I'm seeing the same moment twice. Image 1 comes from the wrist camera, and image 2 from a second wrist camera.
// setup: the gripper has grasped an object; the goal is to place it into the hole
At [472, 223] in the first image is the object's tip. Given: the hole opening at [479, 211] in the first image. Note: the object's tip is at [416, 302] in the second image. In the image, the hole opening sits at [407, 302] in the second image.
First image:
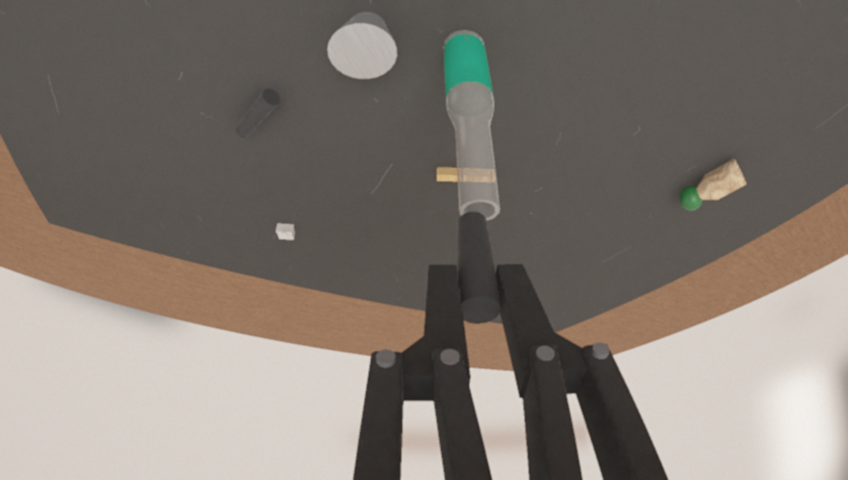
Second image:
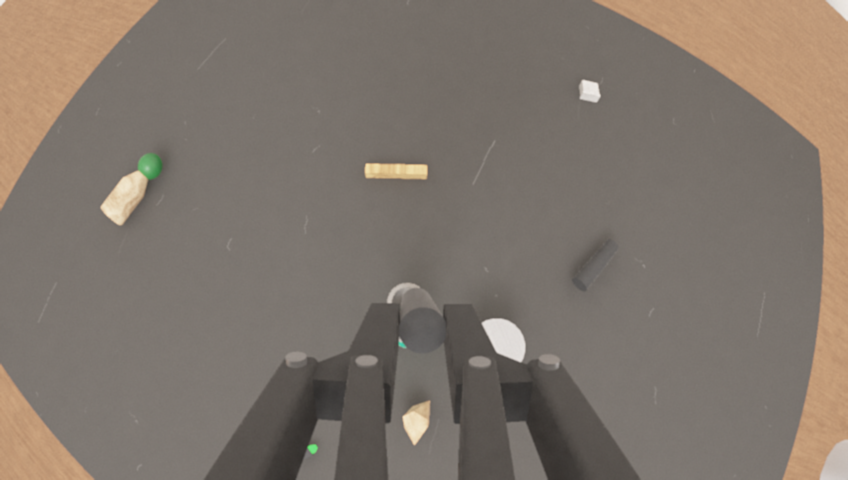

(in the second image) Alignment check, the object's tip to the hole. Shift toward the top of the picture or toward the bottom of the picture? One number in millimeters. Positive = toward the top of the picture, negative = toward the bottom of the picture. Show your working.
Tip at [416, 302], hole at [407, 302]
Gap along the axis ≈ 6.1 mm
Pushed straight in, it lands at [416, 304]
Its miss has a component of 1.9 px toward the bottom of the picture
Scale that way ≈ 2.51 px/mm
Offset = 1.9 / 2.51 = 0.8 mm
Answer: +0.8
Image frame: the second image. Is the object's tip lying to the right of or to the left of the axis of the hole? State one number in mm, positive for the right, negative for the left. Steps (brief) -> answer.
Tip at [416, 302], hole at [407, 302]
Gap along the axis ≈ 6.1 mm
Pushed straight in, it lands at [416, 304]
Its miss has a component of 8.4 px to the right
Scale that way ≈ 2.55 px/mm
Offset = 8.4 / 2.55 = 3.3 mm
Answer: +3.3
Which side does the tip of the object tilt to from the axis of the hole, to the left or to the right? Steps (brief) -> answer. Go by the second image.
Tip at [416, 302]
30 mm back along its center line: [420, 320]
If it were straight, that would be at [418, 286]
The difference has a component of 2.6 px to the right
At about 3.27 px/mm, that's 2.6 / 3.27 = 0.8 mm
Its rear end leans asin(0.8 / 30) = 2° that way, so its tip points to the left
Answer: left
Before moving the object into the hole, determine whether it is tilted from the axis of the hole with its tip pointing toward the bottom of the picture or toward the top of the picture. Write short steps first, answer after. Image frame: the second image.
Tip at [416, 302]
30 mm back along its center line: [420, 320]
If it were straight, that would be at [418, 286]
The difference has a component of 33.1 px toward the bottom of the picture
At about 3.21 px/mm, that's 33.1 / 3.21 = 10.3 mm
Its rear end leans asin(10.3 / 30) = 20° that way, so its tip points toward the top of the picture
Answer: up
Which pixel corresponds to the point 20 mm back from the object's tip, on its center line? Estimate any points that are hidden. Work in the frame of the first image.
[475, 259]
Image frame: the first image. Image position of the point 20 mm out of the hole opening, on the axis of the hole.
[482, 256]
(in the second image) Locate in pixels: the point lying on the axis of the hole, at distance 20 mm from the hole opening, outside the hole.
[407, 293]
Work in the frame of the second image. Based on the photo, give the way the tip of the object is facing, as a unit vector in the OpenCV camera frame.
[-0.05, -0.03, 1.00]
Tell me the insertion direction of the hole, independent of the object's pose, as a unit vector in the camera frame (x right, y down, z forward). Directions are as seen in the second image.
[-0.02, 0.31, 0.95]
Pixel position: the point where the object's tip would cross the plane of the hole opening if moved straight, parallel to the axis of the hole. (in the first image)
[471, 209]
